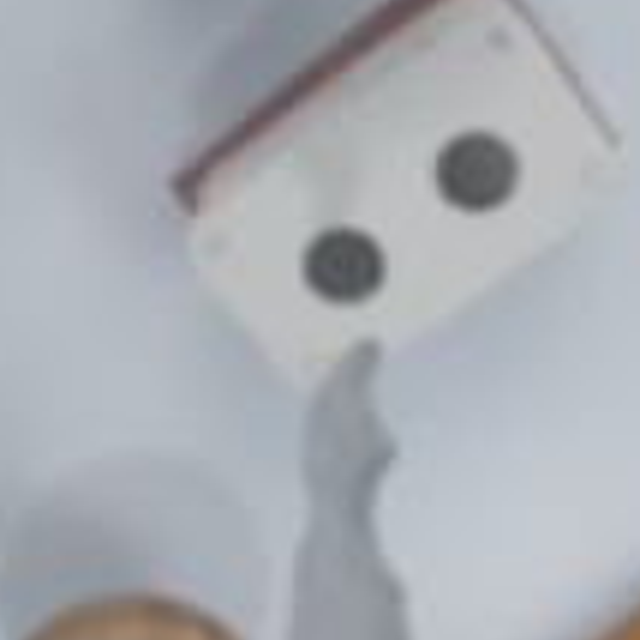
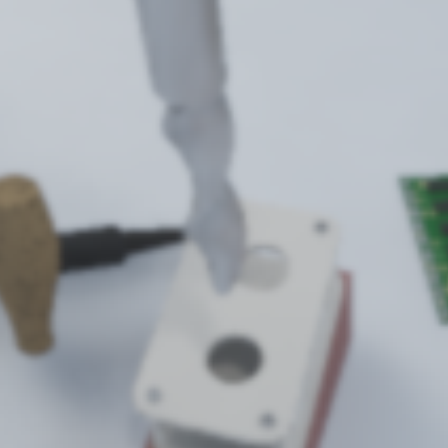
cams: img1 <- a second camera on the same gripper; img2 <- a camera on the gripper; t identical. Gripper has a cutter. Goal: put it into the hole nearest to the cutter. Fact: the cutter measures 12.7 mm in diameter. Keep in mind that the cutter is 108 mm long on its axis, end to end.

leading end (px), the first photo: [352, 372]
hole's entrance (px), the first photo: [343, 267]
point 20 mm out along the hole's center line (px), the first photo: [344, 312]
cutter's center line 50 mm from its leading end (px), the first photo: [350, 576]
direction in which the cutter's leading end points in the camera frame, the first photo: [0.01, -0.49, 0.87]
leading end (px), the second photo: [222, 270]
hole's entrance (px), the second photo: [234, 358]
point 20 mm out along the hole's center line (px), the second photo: [225, 317]
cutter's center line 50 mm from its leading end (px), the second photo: [195, 119]
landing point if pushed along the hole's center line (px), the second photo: [240, 358]
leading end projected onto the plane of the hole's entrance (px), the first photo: [350, 274]

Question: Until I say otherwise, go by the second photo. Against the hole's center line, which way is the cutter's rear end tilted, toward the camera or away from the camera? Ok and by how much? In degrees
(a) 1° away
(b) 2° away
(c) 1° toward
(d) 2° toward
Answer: d

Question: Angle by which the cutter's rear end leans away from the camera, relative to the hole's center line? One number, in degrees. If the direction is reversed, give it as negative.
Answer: -2
